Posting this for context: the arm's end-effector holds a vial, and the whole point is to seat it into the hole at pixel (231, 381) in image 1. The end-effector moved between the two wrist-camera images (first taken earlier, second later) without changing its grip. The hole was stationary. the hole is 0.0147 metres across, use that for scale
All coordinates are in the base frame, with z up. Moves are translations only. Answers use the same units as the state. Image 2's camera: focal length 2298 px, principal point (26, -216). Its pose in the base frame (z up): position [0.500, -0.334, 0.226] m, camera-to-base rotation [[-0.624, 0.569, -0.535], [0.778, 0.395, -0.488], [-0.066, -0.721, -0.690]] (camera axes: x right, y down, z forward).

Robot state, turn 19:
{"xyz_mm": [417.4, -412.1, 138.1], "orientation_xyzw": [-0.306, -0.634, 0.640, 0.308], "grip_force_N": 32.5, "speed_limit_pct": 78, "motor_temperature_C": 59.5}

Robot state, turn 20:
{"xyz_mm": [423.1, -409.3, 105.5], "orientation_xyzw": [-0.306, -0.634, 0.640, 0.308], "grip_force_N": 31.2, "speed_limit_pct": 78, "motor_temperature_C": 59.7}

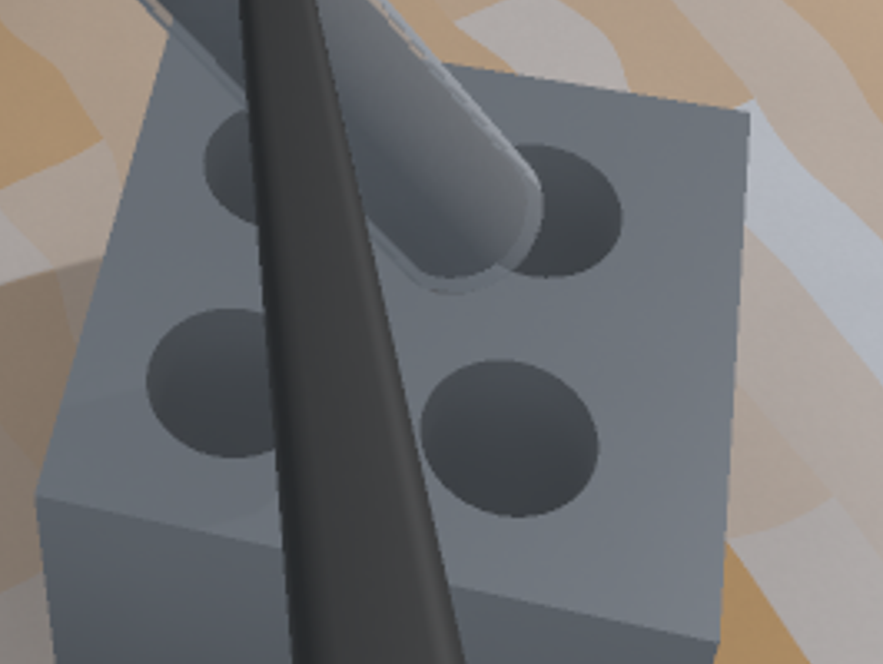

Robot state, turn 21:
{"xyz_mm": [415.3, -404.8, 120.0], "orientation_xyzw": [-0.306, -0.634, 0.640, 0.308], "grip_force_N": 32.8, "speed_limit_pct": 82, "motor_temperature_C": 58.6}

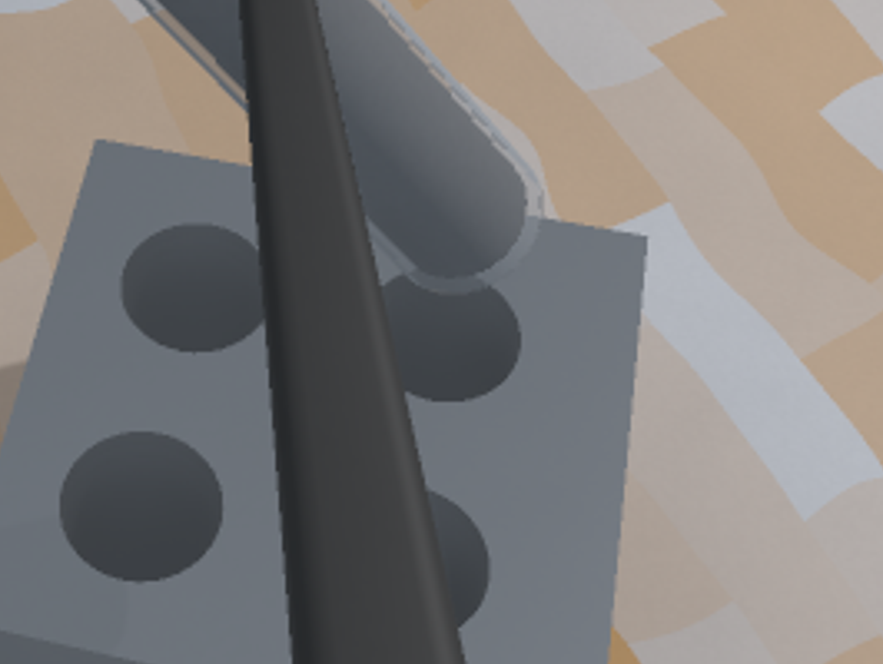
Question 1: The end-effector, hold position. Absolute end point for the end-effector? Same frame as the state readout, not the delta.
[415.3, -404.8, 120.0]
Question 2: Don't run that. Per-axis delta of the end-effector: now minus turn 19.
[-2.1, 7.3, -18.1]
